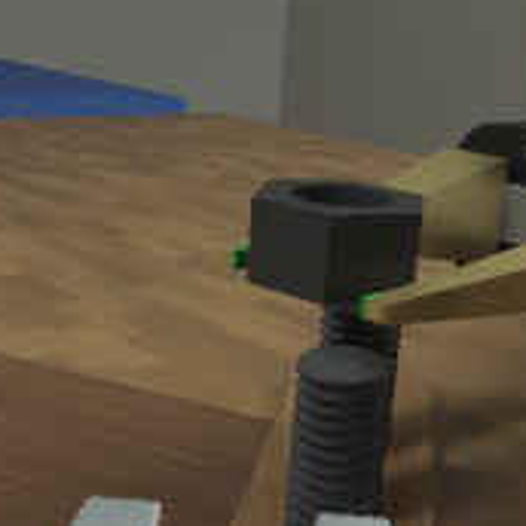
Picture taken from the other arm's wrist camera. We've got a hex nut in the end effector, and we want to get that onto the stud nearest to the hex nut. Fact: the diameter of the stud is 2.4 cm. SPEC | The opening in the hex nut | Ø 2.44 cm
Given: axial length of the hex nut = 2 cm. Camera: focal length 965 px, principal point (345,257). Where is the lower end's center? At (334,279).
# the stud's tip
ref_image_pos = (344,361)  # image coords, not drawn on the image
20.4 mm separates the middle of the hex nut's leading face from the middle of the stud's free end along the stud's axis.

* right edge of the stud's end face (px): (388,365)
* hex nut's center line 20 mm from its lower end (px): (341,197)
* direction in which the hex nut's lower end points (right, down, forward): [-0.08, 0.96, 0.26]
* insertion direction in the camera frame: [-0.08, 0.96, 0.26]
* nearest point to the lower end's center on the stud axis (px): (351,281)
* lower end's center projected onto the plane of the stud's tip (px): (327,358)

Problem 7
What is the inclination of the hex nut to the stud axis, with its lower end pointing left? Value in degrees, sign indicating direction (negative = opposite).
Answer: 0

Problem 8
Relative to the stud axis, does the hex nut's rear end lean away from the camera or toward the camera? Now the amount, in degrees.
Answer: 0 deg

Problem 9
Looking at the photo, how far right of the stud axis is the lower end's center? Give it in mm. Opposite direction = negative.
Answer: -4.1

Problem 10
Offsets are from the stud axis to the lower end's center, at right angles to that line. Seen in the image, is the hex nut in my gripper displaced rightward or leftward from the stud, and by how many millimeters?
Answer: Leftward, 4.1 mm
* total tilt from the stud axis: 0 deg
